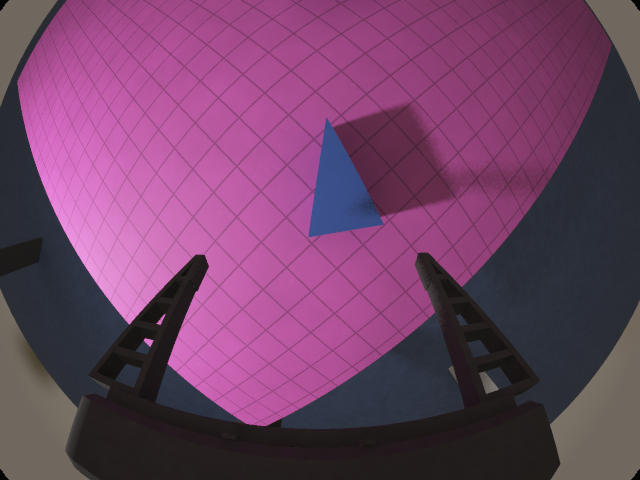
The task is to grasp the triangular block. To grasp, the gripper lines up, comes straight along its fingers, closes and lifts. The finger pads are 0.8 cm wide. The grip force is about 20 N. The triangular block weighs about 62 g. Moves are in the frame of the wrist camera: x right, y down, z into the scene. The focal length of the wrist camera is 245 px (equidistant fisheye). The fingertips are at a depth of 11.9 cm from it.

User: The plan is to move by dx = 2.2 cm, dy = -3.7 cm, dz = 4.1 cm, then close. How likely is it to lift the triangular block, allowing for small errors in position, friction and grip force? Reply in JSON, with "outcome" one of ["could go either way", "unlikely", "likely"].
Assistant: {"outcome": "could go either way"}
